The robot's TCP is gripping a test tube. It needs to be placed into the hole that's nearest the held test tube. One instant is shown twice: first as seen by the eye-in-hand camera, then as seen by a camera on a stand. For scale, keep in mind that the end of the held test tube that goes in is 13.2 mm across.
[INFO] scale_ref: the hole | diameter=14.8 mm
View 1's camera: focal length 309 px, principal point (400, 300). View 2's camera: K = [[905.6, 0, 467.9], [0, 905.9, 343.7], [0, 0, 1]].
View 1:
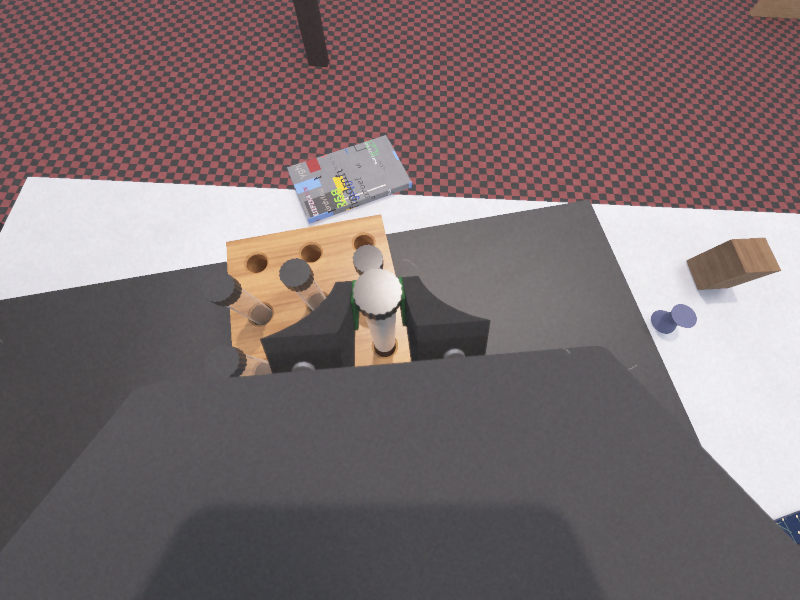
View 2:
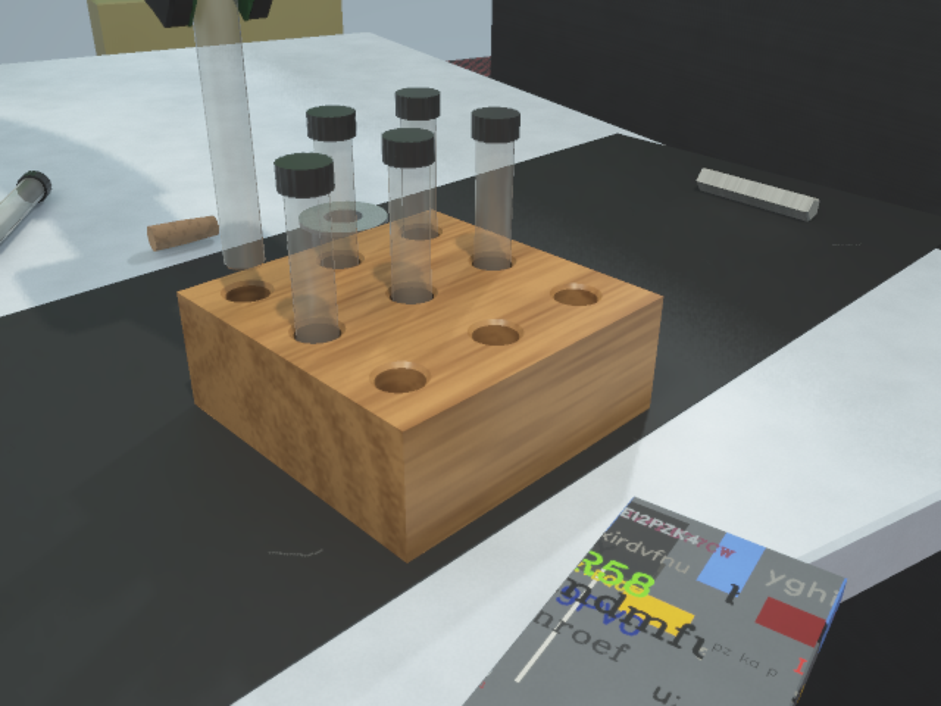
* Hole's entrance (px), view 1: (384, 345)
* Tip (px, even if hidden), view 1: (384, 341)
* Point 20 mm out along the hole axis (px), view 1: (384, 340)
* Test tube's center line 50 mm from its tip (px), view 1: (381, 323)
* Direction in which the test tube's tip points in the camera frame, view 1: [-0.02, 0.31, 0.95]
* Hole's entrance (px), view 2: (247, 291)
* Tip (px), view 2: (245, 263)
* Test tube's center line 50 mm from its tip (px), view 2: (226, 111)
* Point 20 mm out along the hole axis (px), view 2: (240, 235)
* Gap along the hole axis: 10 mm
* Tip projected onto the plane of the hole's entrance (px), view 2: (248, 291)
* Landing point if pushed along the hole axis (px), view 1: (384, 344)
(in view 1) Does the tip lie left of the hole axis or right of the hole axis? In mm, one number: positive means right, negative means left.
0
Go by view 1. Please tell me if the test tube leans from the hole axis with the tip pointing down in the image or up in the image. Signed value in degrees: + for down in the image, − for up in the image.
0.0
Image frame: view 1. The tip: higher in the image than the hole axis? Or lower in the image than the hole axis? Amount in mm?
Higher, 1 mm
